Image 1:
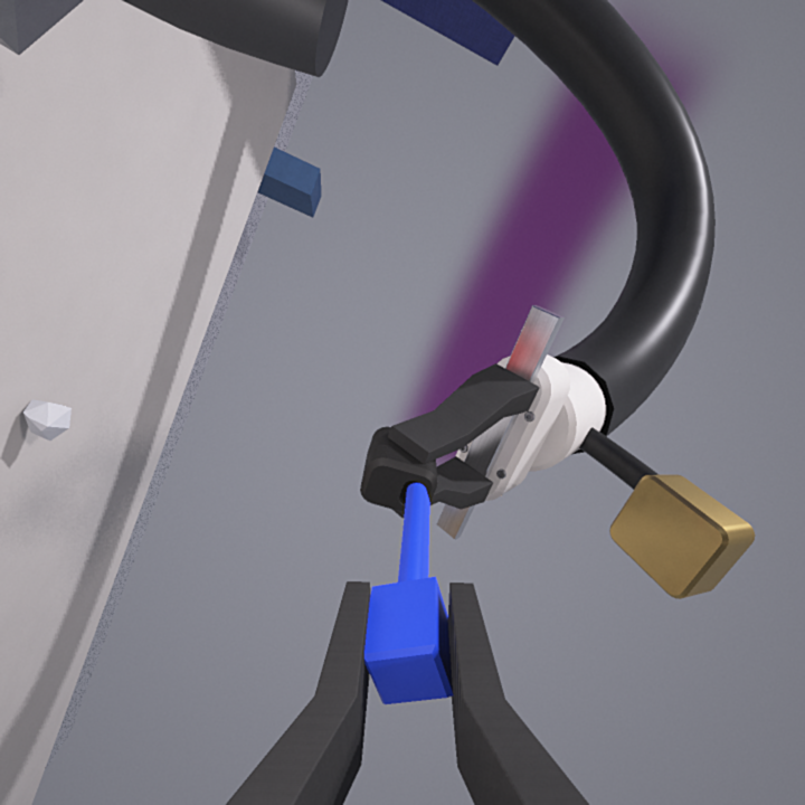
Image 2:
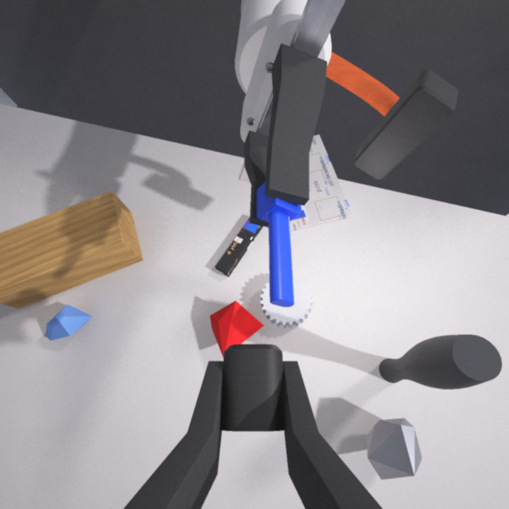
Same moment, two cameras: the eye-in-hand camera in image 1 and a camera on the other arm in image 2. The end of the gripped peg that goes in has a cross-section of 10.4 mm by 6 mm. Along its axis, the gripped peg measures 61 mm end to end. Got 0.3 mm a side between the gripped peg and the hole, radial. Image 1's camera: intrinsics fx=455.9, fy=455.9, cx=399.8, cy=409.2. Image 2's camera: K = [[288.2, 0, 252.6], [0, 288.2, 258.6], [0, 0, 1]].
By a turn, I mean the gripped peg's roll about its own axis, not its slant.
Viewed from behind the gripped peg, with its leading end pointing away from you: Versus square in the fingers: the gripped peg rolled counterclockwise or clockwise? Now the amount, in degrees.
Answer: Counterclockwise, 15 degrees
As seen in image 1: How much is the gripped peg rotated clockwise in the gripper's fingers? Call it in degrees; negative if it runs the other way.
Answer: -15
